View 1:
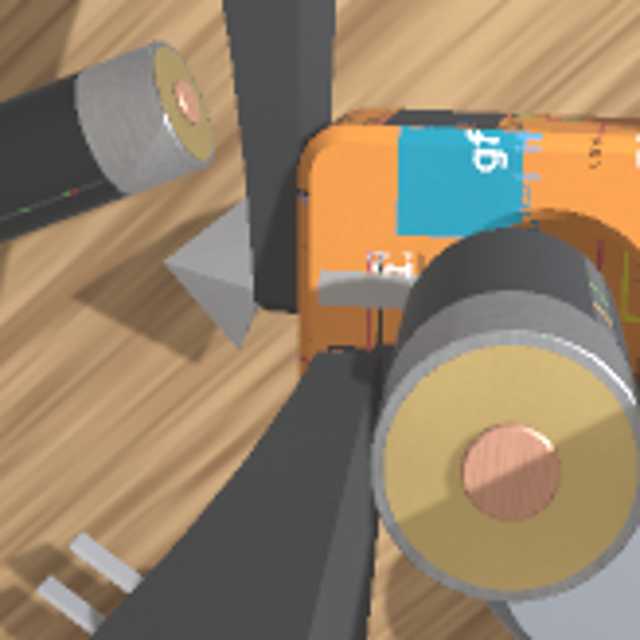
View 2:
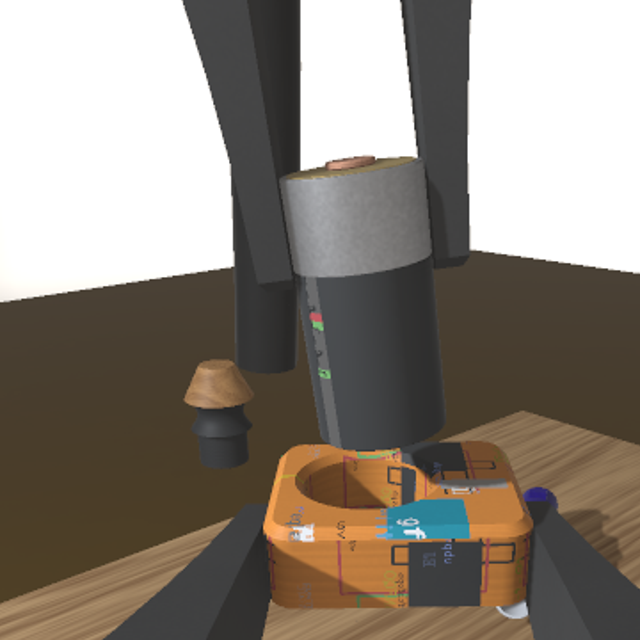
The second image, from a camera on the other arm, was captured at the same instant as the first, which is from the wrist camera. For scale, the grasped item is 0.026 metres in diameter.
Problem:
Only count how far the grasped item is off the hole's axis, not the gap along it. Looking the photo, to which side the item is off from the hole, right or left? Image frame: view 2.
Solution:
Right

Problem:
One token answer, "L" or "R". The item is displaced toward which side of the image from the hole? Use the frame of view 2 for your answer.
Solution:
R

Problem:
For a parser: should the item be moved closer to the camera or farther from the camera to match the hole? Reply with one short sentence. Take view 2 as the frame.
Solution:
It should be moved farther from the camera.

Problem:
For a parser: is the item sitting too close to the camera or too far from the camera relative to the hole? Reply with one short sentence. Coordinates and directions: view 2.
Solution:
It is too close to the camera.

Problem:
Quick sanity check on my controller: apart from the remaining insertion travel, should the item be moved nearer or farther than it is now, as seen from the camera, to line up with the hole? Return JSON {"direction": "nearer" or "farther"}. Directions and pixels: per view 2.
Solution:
{"direction": "farther"}

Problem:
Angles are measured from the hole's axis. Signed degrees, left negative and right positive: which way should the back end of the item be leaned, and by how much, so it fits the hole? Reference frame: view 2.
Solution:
+6°

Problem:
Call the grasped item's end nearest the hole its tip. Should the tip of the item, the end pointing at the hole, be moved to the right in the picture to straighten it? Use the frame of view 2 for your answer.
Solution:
No
